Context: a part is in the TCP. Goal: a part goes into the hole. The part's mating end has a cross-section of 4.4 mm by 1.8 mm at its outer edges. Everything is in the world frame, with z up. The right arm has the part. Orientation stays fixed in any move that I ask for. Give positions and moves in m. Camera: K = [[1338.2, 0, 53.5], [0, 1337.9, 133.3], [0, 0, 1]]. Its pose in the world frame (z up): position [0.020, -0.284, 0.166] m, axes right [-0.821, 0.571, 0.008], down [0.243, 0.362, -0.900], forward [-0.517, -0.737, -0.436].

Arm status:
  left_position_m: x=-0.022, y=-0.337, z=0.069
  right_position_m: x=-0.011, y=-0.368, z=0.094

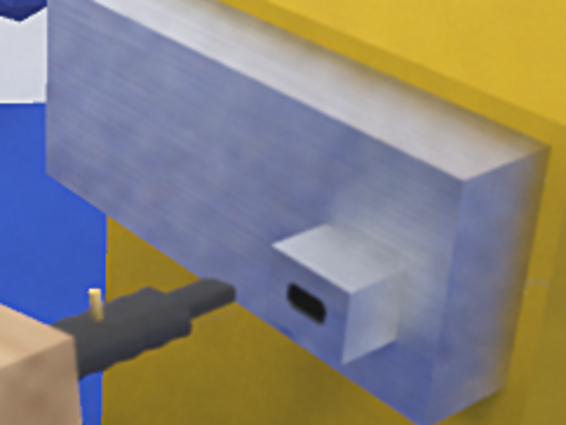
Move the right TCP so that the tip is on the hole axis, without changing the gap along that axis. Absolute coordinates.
x=-0.011, y=-0.362, z=0.094
